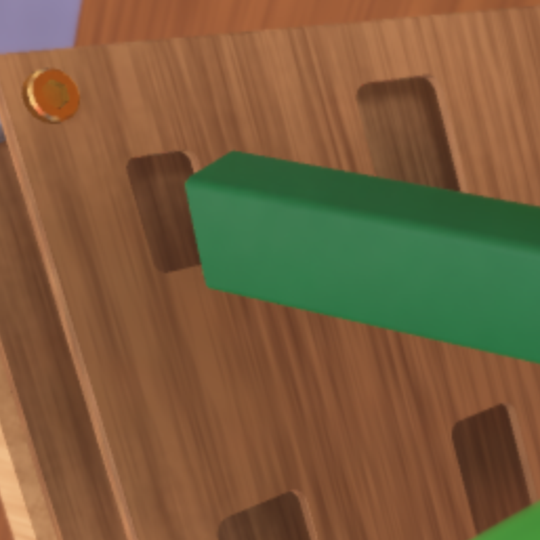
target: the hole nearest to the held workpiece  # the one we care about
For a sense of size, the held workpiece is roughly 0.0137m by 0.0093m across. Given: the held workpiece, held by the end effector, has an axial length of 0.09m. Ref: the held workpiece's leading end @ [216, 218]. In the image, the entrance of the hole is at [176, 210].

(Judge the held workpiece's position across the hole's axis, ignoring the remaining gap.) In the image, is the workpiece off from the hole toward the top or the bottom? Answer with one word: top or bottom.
bottom
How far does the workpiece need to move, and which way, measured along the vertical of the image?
2.2 mm toward the top
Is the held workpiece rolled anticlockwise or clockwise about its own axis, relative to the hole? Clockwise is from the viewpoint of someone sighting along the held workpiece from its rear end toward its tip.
Anticlockwise
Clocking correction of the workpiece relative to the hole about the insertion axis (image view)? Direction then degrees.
CW 14 deg
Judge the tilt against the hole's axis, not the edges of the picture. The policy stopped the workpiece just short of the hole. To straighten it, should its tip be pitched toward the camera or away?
Its tip should be pitched away from the camera.
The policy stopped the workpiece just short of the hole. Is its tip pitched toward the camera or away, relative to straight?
Its tip is pitched toward the camera.
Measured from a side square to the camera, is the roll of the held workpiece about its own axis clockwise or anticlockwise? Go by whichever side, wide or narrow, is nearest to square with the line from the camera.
Anticlockwise
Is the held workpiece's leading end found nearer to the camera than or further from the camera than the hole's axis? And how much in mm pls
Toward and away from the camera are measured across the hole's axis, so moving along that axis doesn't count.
Nearer, 6.7 mm
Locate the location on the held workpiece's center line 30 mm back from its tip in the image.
[450, 266]
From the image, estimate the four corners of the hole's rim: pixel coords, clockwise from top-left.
[123, 158], [194, 147], [225, 258], [156, 275]
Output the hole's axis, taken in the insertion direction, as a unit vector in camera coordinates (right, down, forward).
[-0.74, 0.07, 0.67]
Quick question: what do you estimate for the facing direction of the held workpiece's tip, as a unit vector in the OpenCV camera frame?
[-0.92, -0.21, 0.34]
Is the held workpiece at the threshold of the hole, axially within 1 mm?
No
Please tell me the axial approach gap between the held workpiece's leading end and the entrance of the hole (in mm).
17.9 mm
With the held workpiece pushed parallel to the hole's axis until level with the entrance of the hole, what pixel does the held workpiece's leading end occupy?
[135, 240]
